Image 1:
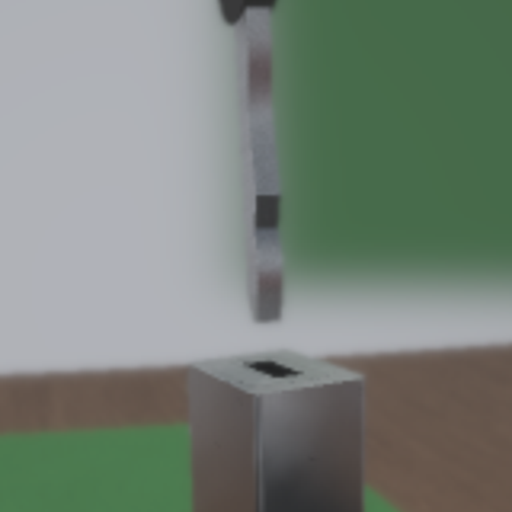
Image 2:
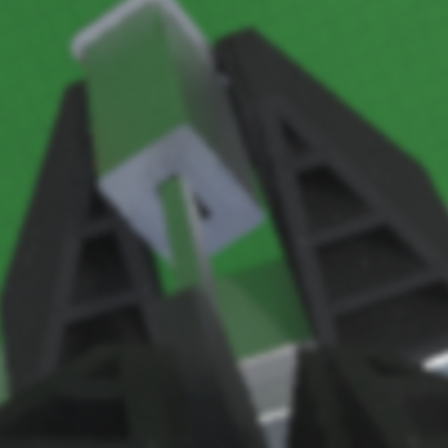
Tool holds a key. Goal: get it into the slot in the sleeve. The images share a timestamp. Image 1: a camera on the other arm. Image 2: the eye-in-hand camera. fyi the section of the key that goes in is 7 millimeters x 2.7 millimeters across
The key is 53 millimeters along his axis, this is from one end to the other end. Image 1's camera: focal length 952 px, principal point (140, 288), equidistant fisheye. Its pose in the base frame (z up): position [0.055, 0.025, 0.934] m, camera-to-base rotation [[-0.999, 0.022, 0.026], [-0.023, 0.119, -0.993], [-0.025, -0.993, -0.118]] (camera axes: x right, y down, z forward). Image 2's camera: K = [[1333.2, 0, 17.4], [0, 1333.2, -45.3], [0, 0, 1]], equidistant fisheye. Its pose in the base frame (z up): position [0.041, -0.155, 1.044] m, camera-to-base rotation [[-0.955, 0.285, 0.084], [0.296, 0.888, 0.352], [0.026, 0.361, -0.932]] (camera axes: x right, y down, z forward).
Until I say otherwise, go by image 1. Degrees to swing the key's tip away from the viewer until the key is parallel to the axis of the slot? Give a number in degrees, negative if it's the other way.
9

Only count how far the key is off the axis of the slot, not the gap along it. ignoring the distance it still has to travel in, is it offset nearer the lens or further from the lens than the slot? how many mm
further from the lens, 3.8 mm
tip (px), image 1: (267, 322)
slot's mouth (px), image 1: (272, 369)
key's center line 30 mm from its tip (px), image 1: (253, 45)
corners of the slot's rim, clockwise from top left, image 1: (241, 364), (269, 360), (304, 374), (275, 378)
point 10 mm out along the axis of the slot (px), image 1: (269, 272)
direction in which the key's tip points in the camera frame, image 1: [0.04, 1.00, -0.01]
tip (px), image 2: (179, 195)
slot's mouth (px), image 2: (183, 201)
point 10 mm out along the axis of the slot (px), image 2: (193, 251)
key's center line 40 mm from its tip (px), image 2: (217, 389)
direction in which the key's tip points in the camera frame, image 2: [0.03, -0.25, 0.97]
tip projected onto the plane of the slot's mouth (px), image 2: (175, 175)
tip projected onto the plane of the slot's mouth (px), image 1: (268, 361)

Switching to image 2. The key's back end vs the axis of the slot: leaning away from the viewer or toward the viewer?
toward
